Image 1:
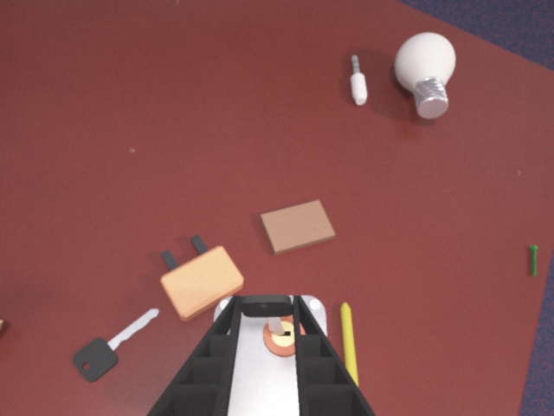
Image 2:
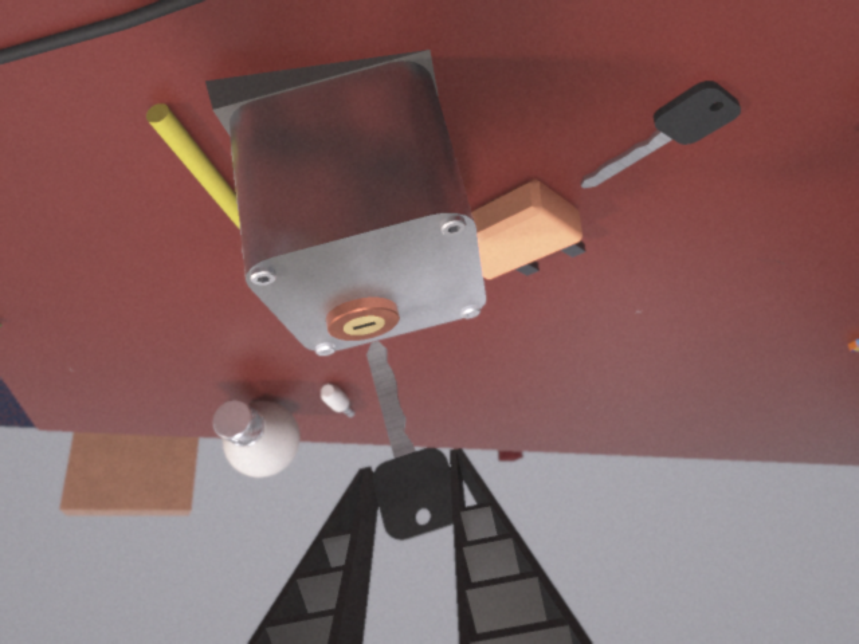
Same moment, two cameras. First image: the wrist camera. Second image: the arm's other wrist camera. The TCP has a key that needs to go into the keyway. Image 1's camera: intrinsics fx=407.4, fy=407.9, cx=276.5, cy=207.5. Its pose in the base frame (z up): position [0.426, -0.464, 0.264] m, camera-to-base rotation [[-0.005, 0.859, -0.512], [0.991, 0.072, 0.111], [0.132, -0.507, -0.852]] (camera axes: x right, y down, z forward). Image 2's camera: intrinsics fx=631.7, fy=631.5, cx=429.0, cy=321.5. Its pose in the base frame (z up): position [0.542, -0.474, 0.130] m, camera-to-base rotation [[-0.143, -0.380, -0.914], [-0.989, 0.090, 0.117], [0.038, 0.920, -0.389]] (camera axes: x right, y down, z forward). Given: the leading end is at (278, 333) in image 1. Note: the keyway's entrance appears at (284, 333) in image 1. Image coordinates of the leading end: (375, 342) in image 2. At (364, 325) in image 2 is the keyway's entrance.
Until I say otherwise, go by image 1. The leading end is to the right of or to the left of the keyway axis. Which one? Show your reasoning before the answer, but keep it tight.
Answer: Leading end at (278, 333), keyway at (284, 333)
Gap along the axis ≈ 6.9 mm
Pushed straight in, it lands at (279, 337)
Its miss has a component of 4.9 px to the left
Scale that way ≈ 1.99 px/mm
Offset = 4.9 / 1.99 = 2.5 mm
So: Left

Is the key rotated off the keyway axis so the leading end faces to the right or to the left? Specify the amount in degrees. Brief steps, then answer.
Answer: Leading end at (278, 333)
50 mm back along its center line: (264, 301)
If it were straight, that would be at (273, 301)
The difference has a component of 9.0 px to the left
At about 2.62 px/mm, that's 9.0 / 2.62 = 3.4 mm
Its tail end leans asin(3.4 / 50) = 4° that way, so its leading end points to the right
So: Right, 4°

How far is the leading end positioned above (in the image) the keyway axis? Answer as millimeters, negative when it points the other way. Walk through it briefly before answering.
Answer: Leading end at (278, 333), keyway at (284, 333)
Gap along the axis ≈ 6.9 mm
Pushed straight in, it lands at (279, 337)
Its miss has a component of 3.2 px toward the bottom of the picture
Scale that way ≈ 2.04 px/mm
Offset = 3.2 / 2.04 = 1.6 mm
So: -1.6
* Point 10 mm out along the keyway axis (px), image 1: (283, 328)
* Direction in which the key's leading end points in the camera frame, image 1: [0.11, 0.51, 0.85]
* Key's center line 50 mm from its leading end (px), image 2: (423, 517)
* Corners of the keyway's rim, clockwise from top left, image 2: (351, 327), (374, 321), (376, 324), (354, 330)
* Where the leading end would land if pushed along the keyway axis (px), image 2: (371, 321)
